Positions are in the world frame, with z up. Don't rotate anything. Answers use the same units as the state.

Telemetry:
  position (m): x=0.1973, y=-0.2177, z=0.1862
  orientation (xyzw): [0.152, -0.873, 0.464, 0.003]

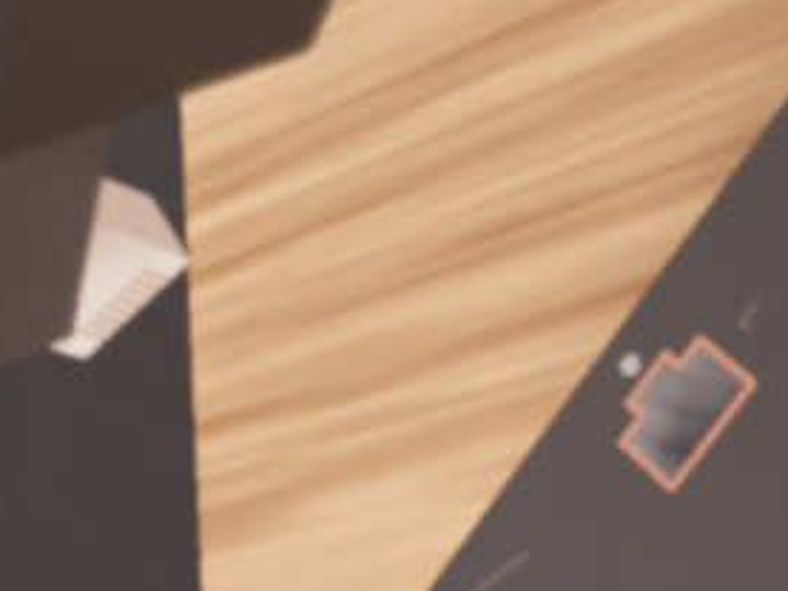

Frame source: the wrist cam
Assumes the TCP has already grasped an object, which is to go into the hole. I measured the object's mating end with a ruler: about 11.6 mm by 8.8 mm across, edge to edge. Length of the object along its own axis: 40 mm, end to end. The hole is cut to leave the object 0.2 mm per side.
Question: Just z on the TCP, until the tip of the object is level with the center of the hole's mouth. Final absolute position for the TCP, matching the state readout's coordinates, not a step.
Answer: x=0.1973, y=-0.2177, z=0.1100
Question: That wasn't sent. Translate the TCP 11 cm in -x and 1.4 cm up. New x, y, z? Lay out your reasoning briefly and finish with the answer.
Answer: Now at x=0.1973, y=-0.2177, z=0.1862
Move by x=-0.1100, y=0.0000, z=0.0140
x: 0.1973 - 0.1100 = 0.0873
y: -0.2177 + 0.0000 = -0.2177
z: 0.1862 + 0.0140 = 0.2002
Final answer: x=0.0873, y=-0.2177, z=0.2002
